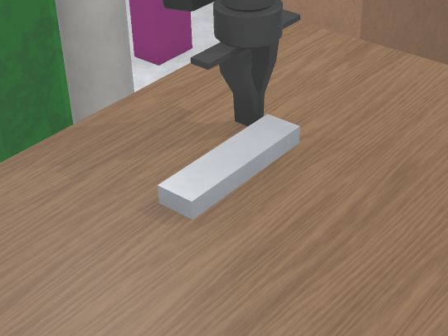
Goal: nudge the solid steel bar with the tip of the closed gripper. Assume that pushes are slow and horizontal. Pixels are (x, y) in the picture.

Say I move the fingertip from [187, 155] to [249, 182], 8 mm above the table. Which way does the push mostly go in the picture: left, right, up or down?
right

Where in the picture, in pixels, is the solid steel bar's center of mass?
[233, 162]

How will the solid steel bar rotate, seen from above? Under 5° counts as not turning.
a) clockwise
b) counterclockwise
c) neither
b
